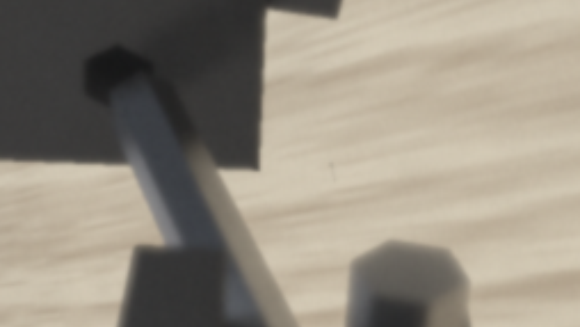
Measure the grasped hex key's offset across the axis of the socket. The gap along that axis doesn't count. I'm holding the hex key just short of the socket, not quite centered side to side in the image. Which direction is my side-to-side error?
Rightward.

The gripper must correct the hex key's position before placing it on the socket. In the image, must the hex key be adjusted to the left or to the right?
To the left

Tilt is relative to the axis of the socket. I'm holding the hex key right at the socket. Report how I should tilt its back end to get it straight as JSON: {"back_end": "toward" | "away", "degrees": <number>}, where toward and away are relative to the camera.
{"back_end": "away", "degrees": 8}

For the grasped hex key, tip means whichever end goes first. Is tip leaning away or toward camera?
away

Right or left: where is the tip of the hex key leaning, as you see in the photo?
left

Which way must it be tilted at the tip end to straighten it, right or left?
right
